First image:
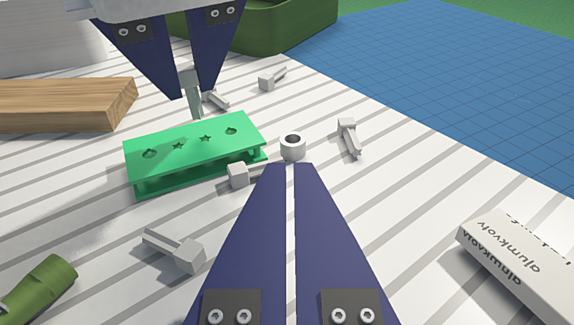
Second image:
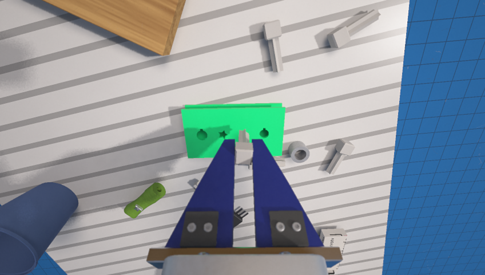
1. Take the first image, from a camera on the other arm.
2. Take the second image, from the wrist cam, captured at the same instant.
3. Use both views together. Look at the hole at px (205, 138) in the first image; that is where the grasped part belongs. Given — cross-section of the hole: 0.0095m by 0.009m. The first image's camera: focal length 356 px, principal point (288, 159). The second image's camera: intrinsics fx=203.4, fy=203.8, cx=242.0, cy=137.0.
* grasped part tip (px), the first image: (197, 117)
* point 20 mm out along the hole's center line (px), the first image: (199, 113)
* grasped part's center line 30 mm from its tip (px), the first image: (187, 76)
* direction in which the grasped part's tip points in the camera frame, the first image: [0.05, 0.74, 0.67]
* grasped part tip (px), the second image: (243, 133)
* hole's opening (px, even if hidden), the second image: (243, 134)
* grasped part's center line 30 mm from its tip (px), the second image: (243, 152)
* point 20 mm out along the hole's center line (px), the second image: (244, 144)
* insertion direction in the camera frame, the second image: [-0.04, -0.42, 0.91]
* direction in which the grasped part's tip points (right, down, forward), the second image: [0.00, -0.45, 0.89]
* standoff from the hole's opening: 13.5 mm
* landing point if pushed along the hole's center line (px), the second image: (242, 127)
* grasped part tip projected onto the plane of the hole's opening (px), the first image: (201, 133)

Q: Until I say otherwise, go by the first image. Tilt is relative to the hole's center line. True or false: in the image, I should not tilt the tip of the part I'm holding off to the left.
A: False

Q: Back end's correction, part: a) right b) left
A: a

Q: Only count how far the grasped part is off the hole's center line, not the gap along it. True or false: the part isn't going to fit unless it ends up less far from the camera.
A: True

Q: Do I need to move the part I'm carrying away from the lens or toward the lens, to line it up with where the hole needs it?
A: I need to move it toward the lens.
